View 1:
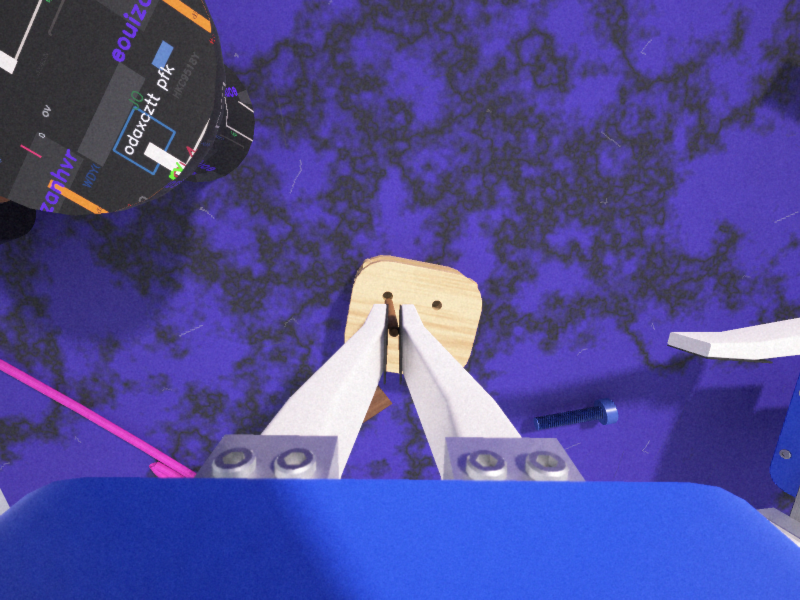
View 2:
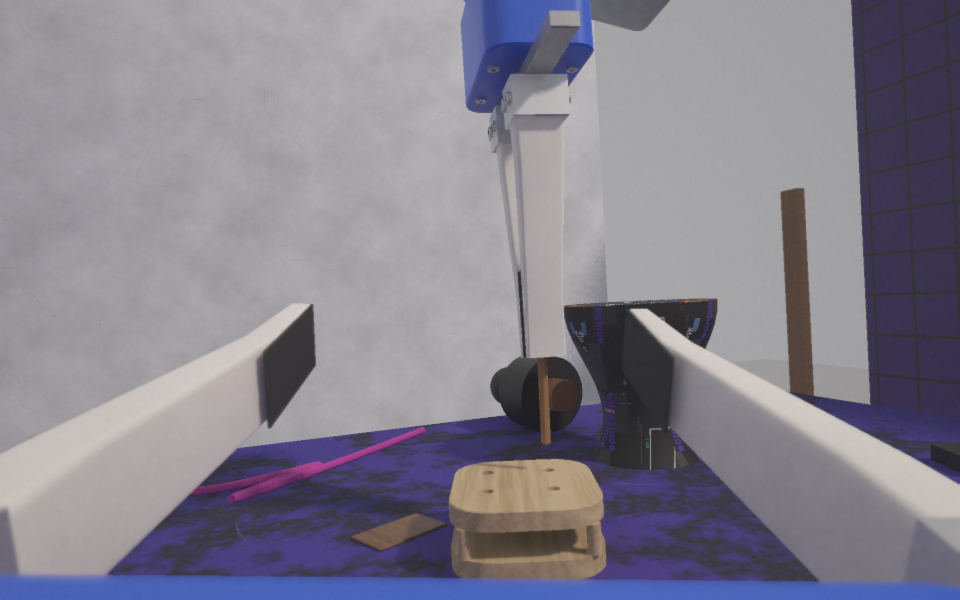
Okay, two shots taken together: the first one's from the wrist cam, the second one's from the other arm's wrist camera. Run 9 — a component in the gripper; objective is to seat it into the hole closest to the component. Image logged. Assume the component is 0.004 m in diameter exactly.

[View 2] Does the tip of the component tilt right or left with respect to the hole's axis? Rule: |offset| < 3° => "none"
none
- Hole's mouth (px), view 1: [387, 296]
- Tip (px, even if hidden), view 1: [388, 302]
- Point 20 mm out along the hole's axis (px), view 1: [389, 306]
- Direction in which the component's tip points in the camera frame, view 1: [-0.07, -0.23, 0.97]
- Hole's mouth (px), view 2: [548, 470]
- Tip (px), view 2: [546, 444]
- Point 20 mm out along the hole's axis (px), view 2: [545, 422]
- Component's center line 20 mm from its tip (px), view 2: [543, 396]
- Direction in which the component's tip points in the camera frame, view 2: [0.05, 1.00, 0.01]
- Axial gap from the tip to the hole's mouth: 11 mm
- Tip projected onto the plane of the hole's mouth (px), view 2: [547, 470]
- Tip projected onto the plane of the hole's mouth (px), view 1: [387, 297]
